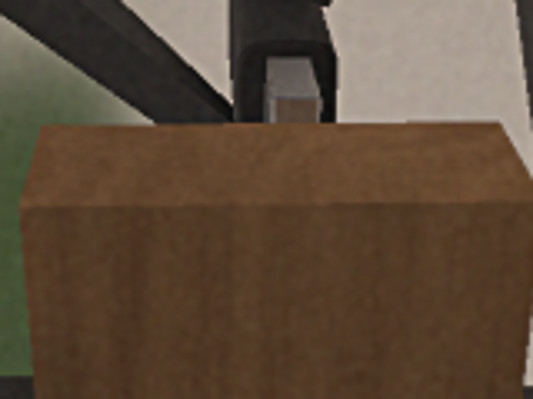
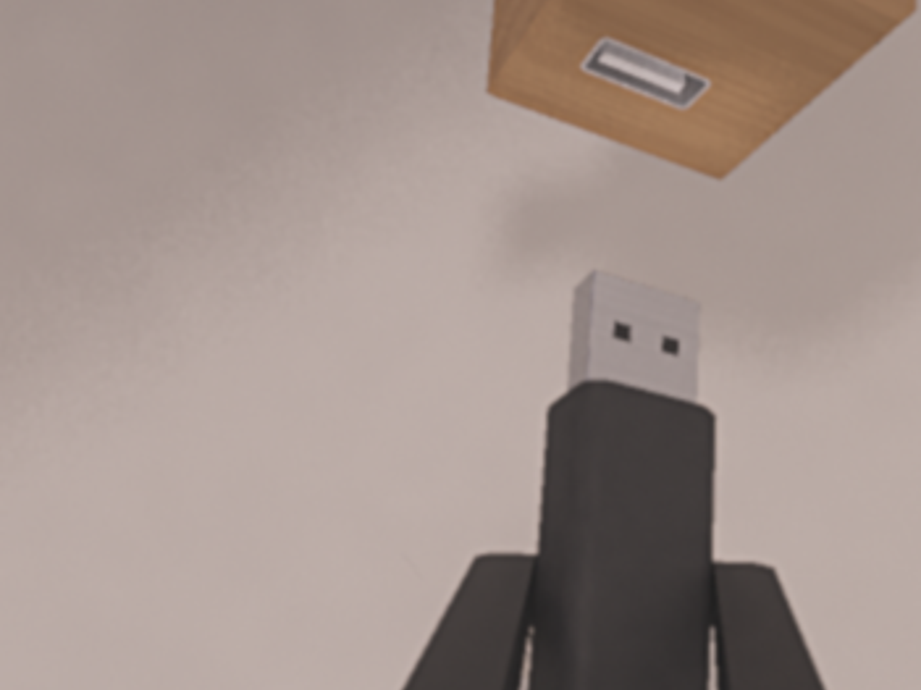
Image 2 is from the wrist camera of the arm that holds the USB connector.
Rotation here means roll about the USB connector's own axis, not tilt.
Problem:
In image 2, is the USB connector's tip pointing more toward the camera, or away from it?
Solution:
Away
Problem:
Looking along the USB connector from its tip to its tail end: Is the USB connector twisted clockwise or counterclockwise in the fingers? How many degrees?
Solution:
Counterclockwise, 29°
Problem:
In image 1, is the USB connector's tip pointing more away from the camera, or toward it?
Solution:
Toward
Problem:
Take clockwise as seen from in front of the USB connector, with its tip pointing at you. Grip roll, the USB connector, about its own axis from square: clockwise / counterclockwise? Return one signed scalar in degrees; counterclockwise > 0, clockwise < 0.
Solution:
29
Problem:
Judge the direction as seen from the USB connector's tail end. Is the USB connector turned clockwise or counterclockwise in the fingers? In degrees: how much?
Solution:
Clockwise, 29°
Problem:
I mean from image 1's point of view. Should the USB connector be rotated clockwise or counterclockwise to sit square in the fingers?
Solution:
Clockwise
